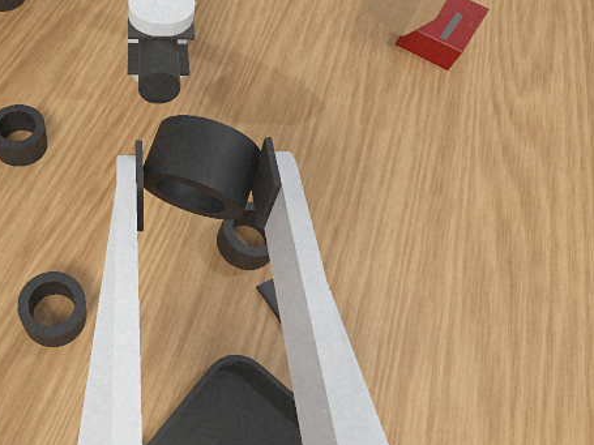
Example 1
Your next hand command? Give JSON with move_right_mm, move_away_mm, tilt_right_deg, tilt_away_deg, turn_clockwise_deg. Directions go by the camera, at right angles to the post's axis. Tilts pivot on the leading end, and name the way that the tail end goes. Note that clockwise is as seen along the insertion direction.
{"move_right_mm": -13.5, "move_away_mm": 1.2, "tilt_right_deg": 23, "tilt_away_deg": -16, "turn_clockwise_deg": 0}
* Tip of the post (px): (159, 88)
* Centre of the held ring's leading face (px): (209, 142)
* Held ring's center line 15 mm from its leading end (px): (191, 191)
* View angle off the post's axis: 44 deg
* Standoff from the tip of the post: 24 mm
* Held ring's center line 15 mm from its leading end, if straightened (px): (214, 186)
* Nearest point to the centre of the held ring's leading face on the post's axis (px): (161, 148)
